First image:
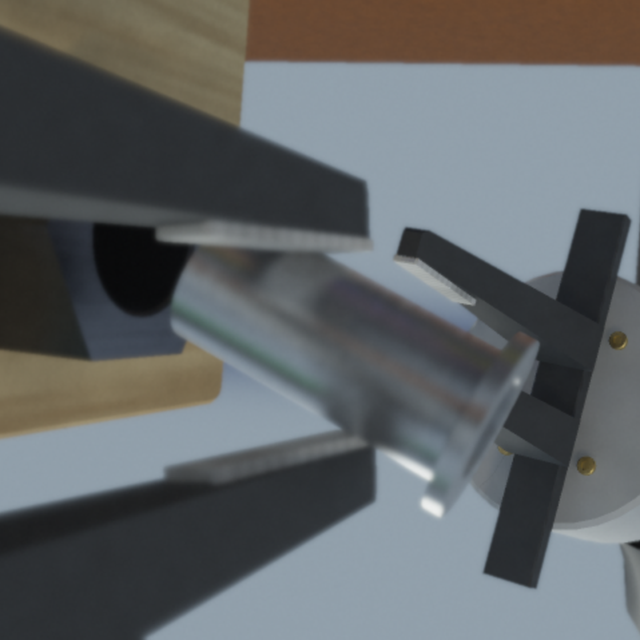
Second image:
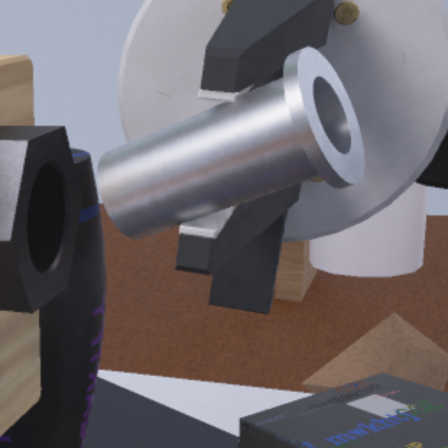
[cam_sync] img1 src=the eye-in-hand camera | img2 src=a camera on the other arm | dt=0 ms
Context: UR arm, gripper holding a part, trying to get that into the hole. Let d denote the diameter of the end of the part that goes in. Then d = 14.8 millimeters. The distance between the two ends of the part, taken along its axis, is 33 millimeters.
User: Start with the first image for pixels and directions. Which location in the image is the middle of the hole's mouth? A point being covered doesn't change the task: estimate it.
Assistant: (148, 235)

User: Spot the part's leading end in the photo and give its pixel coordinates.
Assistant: (216, 274)

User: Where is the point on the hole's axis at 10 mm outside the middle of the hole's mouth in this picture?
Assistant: (225, 241)

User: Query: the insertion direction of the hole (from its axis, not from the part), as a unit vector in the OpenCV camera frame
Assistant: [-0.95, -0.09, 0.31]

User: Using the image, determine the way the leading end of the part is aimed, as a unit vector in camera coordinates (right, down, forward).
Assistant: [-0.87, -0.47, 0.15]

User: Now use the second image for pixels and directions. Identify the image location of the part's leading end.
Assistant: (124, 194)

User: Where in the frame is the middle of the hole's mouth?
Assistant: (49, 218)

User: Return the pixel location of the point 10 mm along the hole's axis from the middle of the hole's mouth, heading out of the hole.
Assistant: (109, 221)

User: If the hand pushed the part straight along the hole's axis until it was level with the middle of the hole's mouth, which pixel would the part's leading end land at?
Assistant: (56, 192)

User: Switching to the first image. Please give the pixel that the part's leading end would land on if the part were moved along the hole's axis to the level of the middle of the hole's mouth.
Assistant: (126, 266)

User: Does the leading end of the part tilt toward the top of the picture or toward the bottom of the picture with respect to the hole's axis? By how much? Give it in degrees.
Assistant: up, 23°

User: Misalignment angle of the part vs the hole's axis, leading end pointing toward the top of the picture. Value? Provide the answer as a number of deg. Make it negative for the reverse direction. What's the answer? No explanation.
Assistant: 23

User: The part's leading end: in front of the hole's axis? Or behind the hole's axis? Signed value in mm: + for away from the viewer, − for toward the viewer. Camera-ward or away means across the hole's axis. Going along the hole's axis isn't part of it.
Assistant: -3

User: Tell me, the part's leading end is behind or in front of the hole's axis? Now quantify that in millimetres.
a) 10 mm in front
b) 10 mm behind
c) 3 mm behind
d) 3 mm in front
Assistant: d

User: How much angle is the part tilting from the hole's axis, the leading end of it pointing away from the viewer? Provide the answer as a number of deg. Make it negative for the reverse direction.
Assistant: -8

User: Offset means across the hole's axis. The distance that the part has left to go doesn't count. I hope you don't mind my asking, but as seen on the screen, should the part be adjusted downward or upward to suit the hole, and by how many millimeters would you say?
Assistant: Upward, 4 mm
